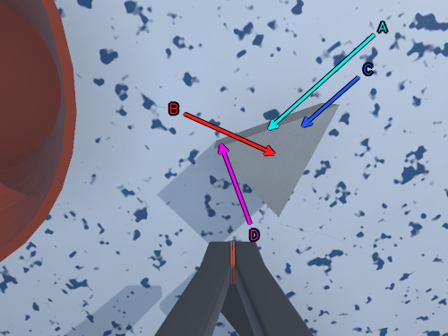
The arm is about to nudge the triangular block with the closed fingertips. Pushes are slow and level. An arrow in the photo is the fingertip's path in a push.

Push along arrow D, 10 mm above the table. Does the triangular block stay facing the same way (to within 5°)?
No.
